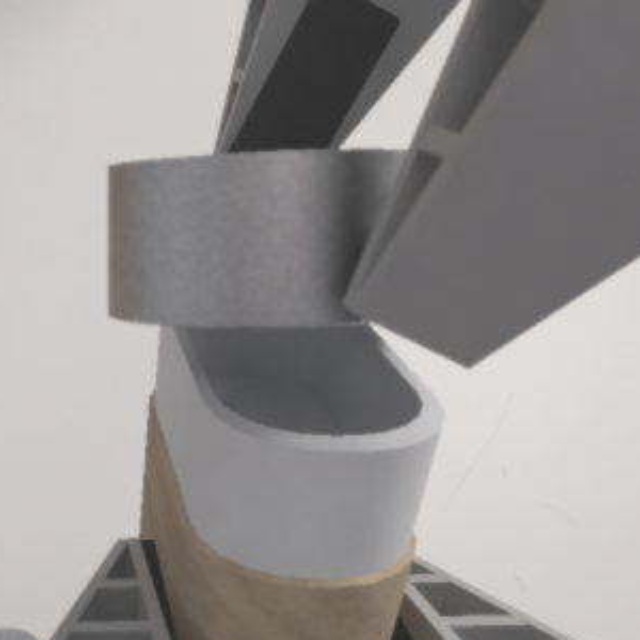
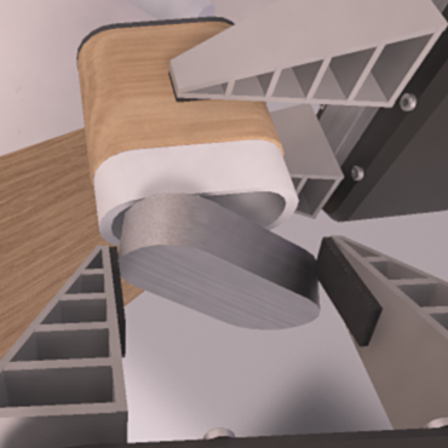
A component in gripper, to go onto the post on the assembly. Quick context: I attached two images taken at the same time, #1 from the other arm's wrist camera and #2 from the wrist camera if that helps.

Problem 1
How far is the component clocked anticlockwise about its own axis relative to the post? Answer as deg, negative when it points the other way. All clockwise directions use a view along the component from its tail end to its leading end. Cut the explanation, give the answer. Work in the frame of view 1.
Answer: -31

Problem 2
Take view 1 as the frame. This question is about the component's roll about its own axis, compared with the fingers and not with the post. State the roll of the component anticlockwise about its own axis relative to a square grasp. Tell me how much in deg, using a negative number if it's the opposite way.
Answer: -31

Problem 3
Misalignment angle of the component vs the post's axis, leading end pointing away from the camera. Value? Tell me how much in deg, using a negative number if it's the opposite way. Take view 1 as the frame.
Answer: -14

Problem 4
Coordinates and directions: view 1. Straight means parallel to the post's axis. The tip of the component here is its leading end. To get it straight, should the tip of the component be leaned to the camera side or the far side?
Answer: Lean it 14° to the far side.

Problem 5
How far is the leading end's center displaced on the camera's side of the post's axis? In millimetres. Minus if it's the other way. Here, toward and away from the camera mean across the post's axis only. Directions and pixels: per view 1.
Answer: +5.8

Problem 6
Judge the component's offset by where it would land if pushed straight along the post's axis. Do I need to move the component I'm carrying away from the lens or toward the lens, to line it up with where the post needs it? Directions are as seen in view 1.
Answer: I need to move it away from the lens.

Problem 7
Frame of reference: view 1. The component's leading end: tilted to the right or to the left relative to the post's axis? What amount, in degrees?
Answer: right, 5°

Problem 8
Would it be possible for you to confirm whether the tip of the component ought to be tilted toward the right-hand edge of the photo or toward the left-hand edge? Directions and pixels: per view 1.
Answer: It ought to be tilted toward the left-hand edge.

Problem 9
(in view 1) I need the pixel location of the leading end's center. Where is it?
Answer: [289, 299]

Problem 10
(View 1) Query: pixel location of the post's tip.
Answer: [283, 344]

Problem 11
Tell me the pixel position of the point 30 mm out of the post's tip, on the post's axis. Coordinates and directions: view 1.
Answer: [322, 95]

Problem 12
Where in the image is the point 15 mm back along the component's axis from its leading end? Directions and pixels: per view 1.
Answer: [298, 167]

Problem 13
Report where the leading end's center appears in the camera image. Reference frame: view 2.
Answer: [221, 244]

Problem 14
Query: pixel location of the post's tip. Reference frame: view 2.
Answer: [198, 219]

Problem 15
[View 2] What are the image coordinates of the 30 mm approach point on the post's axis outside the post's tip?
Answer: [221, 315]

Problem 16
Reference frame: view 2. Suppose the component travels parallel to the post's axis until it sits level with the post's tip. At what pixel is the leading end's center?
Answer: [215, 220]

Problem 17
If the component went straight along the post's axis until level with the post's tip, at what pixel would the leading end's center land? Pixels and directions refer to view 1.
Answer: [279, 361]

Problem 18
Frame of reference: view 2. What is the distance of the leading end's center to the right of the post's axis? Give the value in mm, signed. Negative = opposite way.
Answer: +4.7

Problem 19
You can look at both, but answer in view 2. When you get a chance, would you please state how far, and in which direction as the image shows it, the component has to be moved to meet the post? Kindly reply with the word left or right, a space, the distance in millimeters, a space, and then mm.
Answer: left 4.7 mm
